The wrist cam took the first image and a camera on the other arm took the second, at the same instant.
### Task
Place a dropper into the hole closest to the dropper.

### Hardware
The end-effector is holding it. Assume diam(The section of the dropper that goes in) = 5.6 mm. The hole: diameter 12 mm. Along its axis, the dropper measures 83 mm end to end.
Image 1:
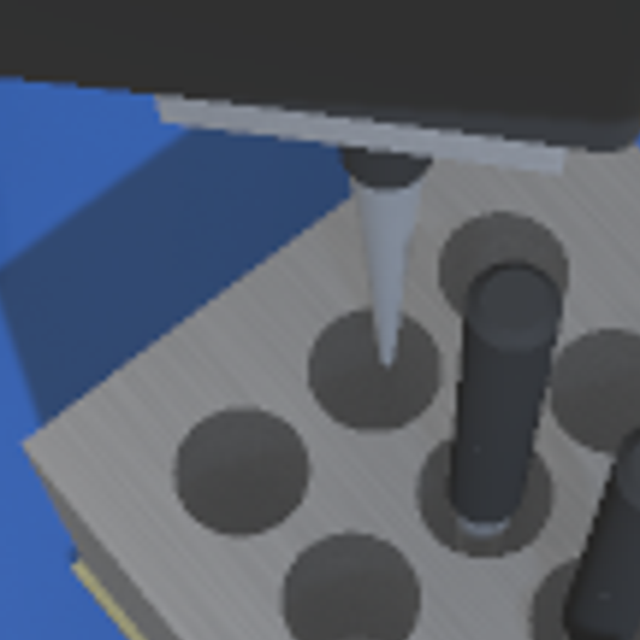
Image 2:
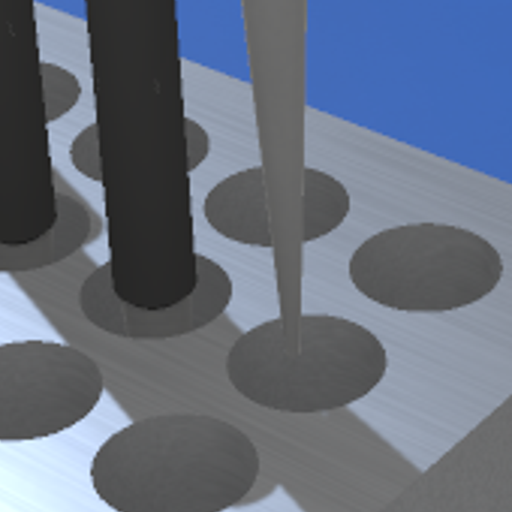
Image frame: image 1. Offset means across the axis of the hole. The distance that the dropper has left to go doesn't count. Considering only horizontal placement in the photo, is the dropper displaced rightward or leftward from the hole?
It's displaced rightward.
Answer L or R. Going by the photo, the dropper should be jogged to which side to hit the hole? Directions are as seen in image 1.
L
